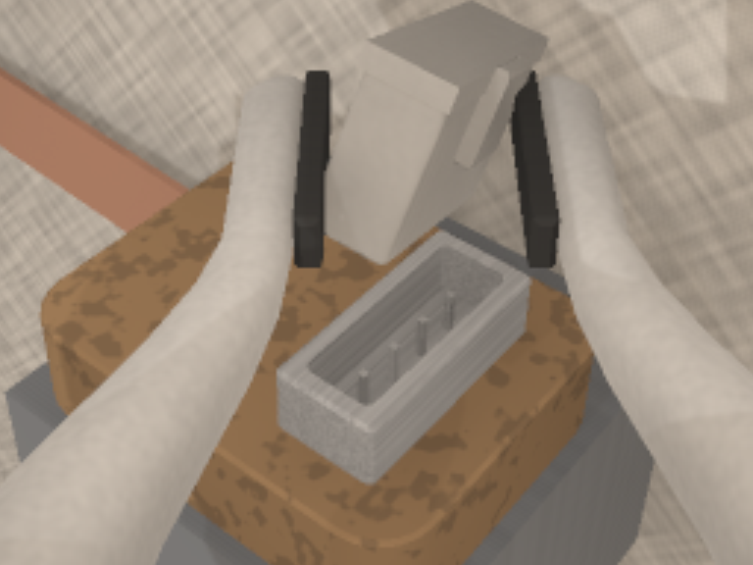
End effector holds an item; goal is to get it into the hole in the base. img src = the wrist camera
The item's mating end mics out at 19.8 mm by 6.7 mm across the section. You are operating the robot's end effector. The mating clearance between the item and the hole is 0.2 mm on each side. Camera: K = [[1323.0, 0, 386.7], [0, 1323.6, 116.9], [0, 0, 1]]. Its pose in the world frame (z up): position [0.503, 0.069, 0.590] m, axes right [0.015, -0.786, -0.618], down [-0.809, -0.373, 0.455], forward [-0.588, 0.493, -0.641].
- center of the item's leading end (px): (395, 208)
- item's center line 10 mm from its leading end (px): (442, 95)
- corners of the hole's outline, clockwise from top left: (302, 367), (444, 243), (507, 277), (368, 408)
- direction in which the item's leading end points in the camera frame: [-0.35, 0.87, 0.35]
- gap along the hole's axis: 17.2 mm
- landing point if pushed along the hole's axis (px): (389, 364)
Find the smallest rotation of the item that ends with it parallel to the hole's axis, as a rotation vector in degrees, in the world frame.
[0, -23, 7]
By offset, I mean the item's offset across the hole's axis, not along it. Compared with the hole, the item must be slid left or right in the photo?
Right
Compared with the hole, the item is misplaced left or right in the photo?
Left
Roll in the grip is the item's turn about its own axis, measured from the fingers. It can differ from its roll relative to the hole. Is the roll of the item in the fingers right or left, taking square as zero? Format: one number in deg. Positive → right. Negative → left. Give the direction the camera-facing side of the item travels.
-24
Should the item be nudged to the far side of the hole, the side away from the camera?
Yes
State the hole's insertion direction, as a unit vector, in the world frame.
[-1.00, 0.01, 0.00]
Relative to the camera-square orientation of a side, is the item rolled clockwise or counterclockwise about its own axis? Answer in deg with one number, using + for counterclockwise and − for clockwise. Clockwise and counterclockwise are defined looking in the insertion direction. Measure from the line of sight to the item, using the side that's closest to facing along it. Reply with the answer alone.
-14
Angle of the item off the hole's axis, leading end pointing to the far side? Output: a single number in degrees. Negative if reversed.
-15
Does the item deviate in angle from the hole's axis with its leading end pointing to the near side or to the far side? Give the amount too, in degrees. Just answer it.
15 degrees to the near side
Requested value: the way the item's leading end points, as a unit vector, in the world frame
[-0.91, 0.12, 0.39]
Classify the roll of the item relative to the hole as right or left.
right
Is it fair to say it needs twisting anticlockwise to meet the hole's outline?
No
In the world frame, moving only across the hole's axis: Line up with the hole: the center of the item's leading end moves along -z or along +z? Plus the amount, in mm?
5.2 mm -z
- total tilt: 24 degrees
